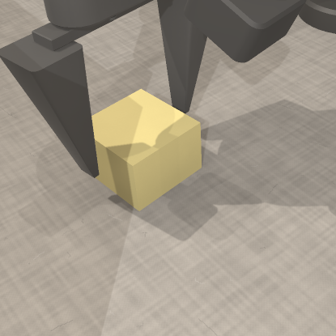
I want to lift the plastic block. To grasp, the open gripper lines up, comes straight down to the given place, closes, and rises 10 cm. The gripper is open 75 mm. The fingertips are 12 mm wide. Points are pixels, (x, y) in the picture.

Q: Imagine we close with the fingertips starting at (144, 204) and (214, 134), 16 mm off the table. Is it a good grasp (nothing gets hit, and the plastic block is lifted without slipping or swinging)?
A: No
